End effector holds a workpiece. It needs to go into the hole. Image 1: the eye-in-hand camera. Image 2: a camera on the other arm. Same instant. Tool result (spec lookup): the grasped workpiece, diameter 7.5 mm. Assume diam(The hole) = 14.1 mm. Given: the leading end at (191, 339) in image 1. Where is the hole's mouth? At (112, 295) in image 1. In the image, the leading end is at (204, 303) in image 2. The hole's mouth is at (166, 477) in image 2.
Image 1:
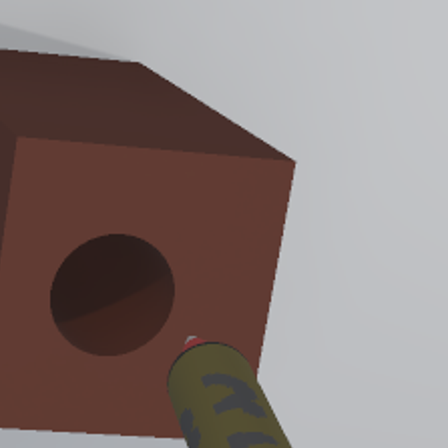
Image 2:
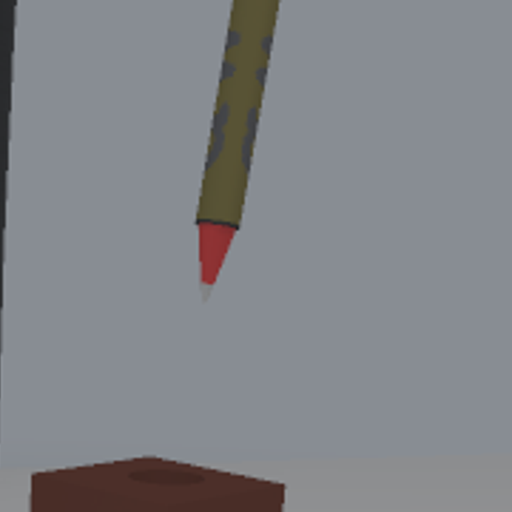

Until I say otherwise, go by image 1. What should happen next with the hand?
Tilt the workpiece's tail end 9.7° right, pivoting on its leading end. Shift the workpiece 4.9 mm down in the image. Then push it straight in.
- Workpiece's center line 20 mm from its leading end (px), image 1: (222, 411)
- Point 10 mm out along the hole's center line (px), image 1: (137, 323)
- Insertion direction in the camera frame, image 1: [-0.17, -0.29, 0.94]
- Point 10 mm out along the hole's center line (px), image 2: (170, 421)
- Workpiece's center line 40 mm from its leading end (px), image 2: (247, 50)
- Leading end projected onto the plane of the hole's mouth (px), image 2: (191, 480)
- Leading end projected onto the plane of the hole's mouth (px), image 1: (107, 253)
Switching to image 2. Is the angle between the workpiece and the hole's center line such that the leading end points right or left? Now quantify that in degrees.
Left, 5.9°
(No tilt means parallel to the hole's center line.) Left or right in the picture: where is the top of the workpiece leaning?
Right
